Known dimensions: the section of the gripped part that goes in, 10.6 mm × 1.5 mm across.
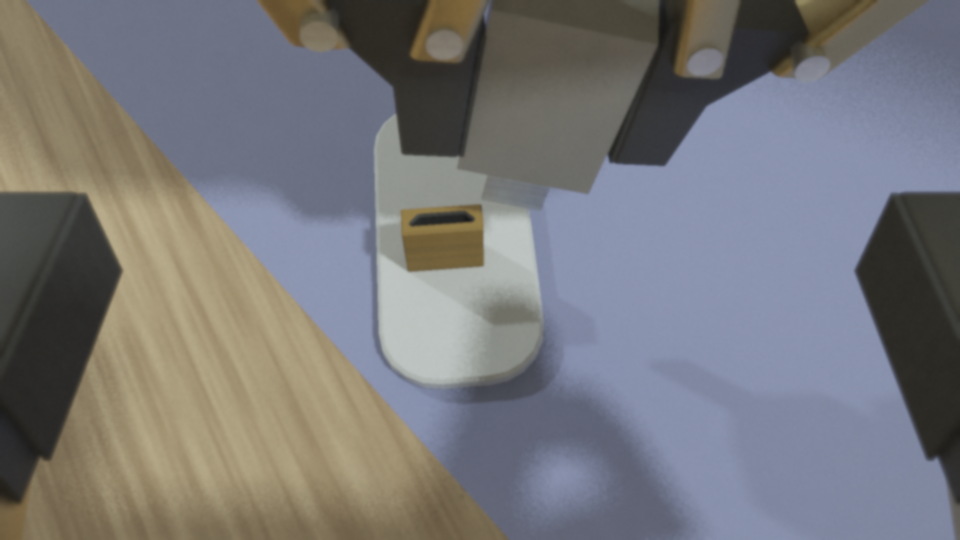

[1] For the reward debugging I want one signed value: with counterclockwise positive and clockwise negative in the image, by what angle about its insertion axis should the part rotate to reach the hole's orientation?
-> 12°
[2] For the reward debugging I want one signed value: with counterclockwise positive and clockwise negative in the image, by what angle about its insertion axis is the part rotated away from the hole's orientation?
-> -12°
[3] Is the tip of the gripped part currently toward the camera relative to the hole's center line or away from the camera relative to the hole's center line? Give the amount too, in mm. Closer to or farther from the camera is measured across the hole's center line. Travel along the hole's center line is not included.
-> Toward, 1 mm
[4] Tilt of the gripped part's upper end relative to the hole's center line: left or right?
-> Right
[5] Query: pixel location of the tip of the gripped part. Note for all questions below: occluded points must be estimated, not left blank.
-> (511, 202)
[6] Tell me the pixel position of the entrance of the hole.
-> (441, 218)
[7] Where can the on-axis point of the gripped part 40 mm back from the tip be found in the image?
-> (566, 33)
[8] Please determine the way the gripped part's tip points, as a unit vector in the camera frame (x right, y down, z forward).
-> [-0.16, 0.48, 0.86]
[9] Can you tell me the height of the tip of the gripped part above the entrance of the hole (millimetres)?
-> 6 mm
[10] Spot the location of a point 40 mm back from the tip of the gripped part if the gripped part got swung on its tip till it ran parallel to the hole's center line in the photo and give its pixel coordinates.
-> (519, 30)
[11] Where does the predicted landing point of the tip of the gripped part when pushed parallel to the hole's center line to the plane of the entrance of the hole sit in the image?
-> (510, 220)
